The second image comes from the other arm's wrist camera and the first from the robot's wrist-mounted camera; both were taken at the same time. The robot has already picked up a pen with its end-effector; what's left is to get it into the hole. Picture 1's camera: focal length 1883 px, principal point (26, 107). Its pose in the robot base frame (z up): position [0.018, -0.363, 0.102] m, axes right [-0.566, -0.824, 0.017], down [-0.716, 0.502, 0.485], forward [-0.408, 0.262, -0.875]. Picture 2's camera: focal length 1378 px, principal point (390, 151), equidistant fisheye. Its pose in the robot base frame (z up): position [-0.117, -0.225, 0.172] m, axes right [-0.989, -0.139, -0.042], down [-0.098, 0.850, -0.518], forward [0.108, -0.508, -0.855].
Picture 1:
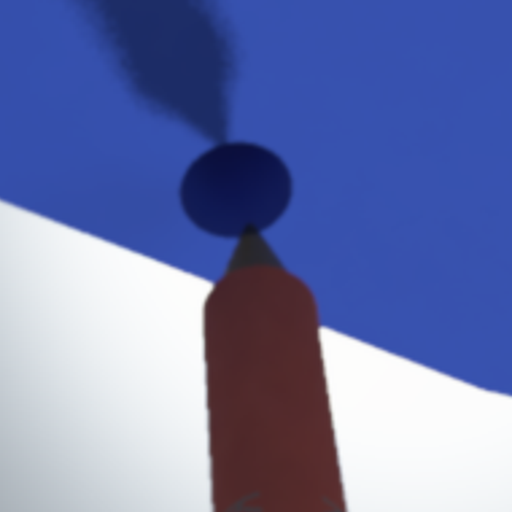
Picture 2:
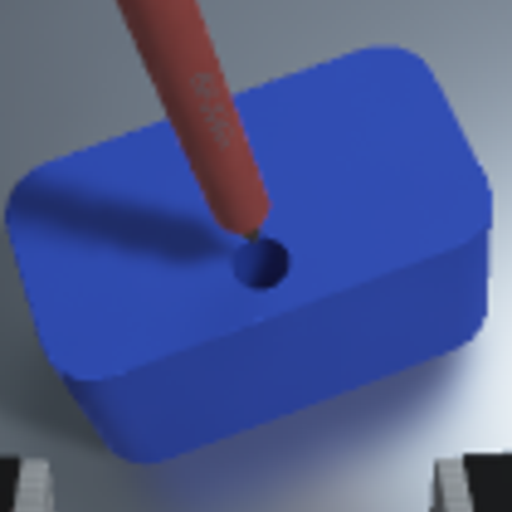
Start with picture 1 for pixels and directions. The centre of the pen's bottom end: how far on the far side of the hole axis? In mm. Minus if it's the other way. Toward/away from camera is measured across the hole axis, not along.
-0.5

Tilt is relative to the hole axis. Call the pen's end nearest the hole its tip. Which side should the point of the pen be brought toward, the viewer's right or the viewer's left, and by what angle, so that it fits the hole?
The viewer's left, 4°

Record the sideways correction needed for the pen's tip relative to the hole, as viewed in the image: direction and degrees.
Left, 4°

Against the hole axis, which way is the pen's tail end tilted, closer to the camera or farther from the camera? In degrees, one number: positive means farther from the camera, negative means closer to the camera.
-1

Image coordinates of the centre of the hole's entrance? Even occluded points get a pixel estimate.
(236, 190)

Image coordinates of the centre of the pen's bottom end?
(249, 227)

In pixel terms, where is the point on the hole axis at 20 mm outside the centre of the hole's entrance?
(263, 315)

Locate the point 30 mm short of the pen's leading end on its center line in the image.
(272, 440)

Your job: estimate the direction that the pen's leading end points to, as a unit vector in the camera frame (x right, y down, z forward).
[0.05, -0.48, 0.87]

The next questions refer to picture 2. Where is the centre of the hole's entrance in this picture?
(261, 263)

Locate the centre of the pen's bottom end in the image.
(254, 241)

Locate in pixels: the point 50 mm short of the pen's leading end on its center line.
(194, 94)

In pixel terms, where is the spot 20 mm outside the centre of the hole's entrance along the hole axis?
(246, 209)

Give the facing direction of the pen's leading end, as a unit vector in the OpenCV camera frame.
[0.09, 0.48, 0.88]

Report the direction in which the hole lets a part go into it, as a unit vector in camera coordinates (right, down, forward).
[0.04, 0.52, 0.85]

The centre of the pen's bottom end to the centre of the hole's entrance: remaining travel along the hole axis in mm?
7.3 mm

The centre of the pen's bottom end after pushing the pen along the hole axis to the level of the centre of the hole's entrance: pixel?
(260, 260)

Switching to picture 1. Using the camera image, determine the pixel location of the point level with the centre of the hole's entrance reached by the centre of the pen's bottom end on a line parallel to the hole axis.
(240, 184)

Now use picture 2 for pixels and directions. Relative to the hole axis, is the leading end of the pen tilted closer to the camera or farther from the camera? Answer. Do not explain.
Farther

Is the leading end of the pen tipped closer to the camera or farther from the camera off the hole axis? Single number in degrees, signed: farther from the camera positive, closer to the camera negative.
2
